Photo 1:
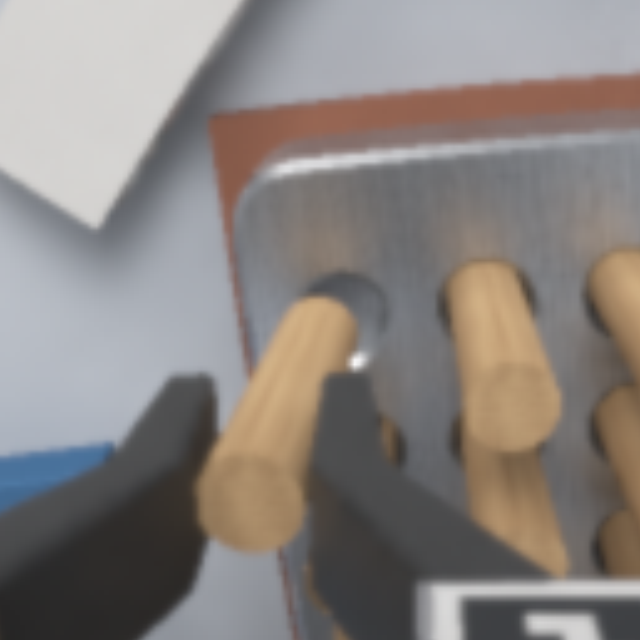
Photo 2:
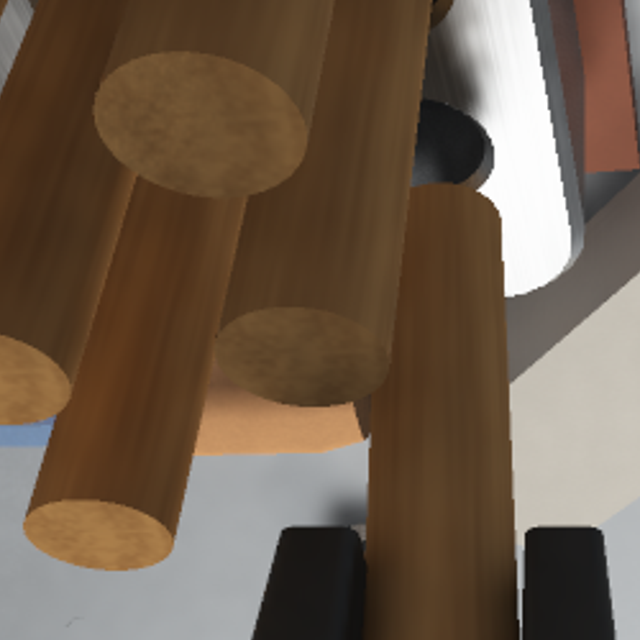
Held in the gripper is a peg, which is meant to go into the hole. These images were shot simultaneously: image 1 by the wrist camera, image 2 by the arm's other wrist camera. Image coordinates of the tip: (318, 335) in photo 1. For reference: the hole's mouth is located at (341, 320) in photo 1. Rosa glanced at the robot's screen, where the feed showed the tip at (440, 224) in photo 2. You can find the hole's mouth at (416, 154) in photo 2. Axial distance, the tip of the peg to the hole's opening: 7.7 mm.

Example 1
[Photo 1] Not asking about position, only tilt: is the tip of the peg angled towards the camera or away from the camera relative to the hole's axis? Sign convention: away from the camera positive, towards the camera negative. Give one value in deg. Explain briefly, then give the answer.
If it were straight, the peg would be seen about 20° from end-on
It's seen about 21° from end-on
Its tail end leans 21 - 20 = 1° away from the camera, so its tip points towards the camera
Answer: -1

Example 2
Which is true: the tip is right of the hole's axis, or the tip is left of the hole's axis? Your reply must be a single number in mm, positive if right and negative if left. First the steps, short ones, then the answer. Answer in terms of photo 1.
Tip at (318, 335), hole at (341, 320)
Gap along the axis ≈ 7.7 mm
Pushed straight in, it lands at (322, 317)
Its miss has a component of 19.4 px left
Scale that way ≈ 7.33 px/mm
Offset = 19.4 / 7.33 = 2.6 mm
Answer: -2.6

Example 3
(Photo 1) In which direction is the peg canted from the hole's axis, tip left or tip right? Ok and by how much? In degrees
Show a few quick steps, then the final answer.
Tip at (318, 335)
30 mm back along its center line: (279, 429)
If it were straight, that would be at (300, 429)
The difference has a component of 20.9 px left
At about 9.5 px/mm, that's 20.9 / 9.5 = 2.2 mm
Its tail end leans asin(2.2 / 30) = 4° that way, so its tip points right
Answer: right, 4°
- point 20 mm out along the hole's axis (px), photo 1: (334, 372)
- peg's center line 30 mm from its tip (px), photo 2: (441, 553)
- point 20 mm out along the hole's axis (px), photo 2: (394, 341)
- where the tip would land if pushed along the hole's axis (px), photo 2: (446, 157)
